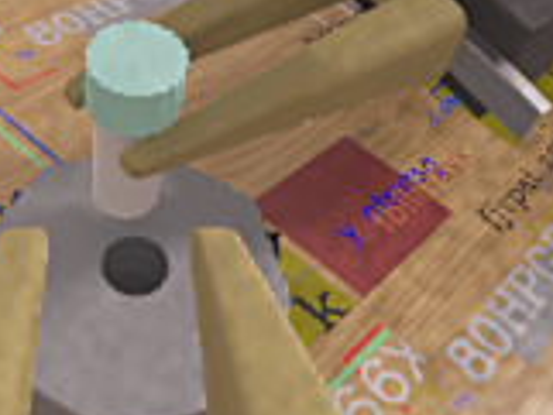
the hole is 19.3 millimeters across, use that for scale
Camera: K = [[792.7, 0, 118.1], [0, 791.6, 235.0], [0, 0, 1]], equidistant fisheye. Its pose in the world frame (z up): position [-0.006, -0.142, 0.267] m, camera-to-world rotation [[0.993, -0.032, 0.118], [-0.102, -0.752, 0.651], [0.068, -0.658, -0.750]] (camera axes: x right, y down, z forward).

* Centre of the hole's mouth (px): (135, 265)
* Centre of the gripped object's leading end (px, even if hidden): (125, 192)
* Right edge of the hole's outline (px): (169, 269)
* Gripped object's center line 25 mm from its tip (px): (130, 138)
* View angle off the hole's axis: 28°
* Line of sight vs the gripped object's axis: 33°
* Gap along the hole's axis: 0.0116 m
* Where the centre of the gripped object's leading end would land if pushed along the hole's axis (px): (123, 214)
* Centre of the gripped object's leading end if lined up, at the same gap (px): (137, 245)
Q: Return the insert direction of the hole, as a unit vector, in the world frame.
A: [0.05, 0.20, -0.98]
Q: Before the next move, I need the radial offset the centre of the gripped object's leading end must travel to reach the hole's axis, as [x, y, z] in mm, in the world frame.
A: [1.7, -16.6, -3.2]
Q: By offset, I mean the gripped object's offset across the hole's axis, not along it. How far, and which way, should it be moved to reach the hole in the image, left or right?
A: 4.7 mm right
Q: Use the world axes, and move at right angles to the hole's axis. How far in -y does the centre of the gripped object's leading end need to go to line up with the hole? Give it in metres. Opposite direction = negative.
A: 0.0166
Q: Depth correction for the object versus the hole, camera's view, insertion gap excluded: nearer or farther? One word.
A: nearer
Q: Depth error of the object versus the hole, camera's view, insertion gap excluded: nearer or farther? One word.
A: farther
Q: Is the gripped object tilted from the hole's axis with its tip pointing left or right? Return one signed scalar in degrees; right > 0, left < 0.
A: 0
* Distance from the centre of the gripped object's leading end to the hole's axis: 0.0170 m
